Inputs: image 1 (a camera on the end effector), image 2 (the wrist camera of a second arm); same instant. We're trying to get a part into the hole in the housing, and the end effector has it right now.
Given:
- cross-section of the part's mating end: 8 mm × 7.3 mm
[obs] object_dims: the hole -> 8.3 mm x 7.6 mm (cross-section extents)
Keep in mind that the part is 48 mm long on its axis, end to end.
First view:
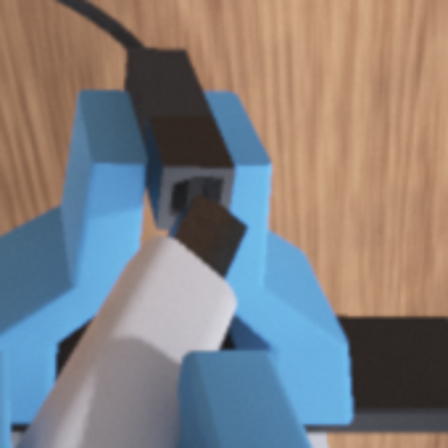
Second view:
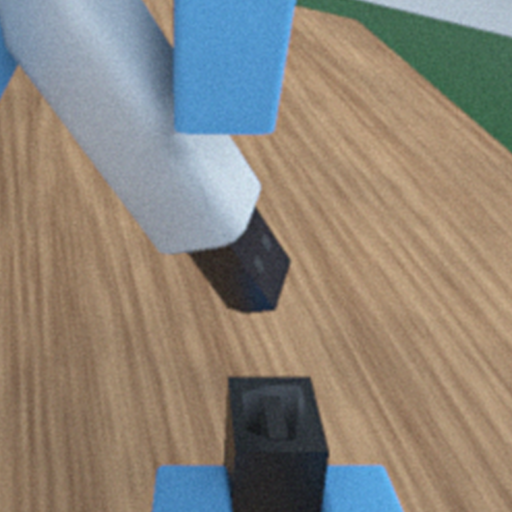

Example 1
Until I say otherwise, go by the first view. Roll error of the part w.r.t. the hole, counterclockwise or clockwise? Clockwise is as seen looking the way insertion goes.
Clockwise

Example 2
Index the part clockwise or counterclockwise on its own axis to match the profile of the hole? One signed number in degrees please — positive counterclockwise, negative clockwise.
25

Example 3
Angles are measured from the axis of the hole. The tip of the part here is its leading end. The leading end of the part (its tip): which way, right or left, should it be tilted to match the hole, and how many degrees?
Left, 29°

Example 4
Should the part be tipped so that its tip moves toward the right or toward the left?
Its tip should move toward the left.

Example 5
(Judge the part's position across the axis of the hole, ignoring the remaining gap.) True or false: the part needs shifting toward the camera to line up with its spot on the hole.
False

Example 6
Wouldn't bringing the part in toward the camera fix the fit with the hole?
No

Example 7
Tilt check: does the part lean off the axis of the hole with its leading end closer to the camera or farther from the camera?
Farther

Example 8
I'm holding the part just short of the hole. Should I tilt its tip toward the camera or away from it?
Toward the camera.

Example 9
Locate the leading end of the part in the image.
(210,223)

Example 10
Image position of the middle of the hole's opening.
(195,199)

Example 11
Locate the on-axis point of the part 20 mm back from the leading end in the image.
(156,328)

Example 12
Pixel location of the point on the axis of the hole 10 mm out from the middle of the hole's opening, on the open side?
(212,248)

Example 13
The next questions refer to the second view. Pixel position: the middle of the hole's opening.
(275,411)

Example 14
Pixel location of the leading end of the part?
(259,289)

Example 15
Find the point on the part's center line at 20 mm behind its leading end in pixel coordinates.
(175,168)

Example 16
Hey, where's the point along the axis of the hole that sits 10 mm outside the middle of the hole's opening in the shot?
(280,348)

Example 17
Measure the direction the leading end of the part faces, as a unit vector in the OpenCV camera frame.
[0.52, 0.77, 0.36]

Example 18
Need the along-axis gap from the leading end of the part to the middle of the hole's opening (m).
0.0130

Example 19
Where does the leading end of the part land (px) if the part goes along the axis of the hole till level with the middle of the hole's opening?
(253,369)

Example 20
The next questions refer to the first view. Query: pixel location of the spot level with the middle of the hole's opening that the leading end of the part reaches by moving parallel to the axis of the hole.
(188,161)

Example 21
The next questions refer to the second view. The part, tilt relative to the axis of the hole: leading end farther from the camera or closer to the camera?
Farther

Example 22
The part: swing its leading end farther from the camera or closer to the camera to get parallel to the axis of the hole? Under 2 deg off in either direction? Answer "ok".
Closer
